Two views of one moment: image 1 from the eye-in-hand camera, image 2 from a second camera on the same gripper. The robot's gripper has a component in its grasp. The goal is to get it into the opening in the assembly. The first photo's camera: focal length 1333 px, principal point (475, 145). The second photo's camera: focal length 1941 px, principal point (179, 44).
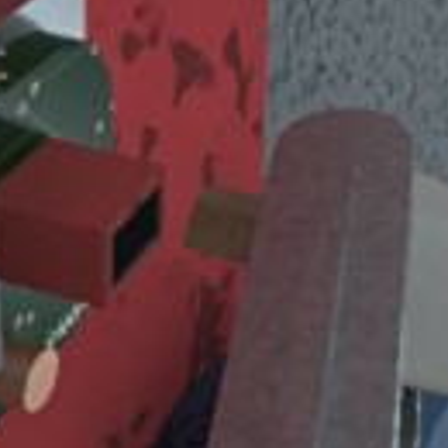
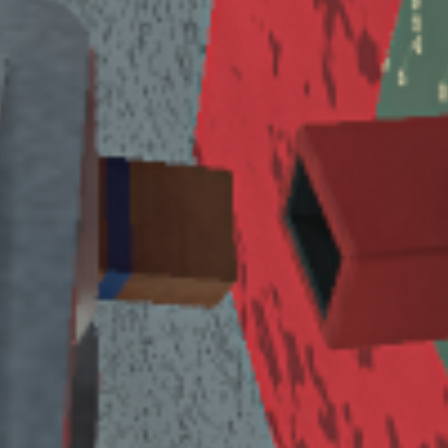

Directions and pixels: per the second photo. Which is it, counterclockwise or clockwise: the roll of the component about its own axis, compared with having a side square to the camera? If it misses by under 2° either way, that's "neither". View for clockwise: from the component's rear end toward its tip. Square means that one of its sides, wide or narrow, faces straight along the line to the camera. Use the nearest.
Counterclockwise
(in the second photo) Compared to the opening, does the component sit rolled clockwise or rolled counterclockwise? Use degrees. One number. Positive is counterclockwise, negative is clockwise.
-20
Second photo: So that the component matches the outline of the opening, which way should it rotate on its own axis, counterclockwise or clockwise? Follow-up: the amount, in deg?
Counterclockwise, 20°
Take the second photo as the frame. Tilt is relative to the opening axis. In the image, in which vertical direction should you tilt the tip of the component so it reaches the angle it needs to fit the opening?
Up
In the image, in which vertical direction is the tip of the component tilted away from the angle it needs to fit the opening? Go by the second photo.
Down
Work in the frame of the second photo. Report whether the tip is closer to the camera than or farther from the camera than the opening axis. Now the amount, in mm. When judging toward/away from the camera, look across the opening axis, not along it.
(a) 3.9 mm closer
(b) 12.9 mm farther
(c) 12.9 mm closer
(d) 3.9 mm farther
d
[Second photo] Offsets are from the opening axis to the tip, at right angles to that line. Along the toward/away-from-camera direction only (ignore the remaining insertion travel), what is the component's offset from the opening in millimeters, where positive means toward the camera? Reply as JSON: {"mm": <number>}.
{"mm": -3.9}
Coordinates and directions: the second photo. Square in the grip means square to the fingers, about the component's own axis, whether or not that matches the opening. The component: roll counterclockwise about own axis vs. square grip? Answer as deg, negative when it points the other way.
-26
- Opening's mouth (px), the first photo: (136, 236)
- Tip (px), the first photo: (197, 213)
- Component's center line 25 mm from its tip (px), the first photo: (431, 281)
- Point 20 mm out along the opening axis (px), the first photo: (321, 284)
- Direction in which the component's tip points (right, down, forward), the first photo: [-0.96, -0.28, -0.02]
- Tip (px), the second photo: (224, 239)
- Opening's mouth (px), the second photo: (311, 236)
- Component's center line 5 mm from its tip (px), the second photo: (159, 232)
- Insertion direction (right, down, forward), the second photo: [0.96, -0.05, 0.27]
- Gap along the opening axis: 5.3 mm
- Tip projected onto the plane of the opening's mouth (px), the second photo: (293, 233)
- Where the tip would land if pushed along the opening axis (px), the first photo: (149, 200)
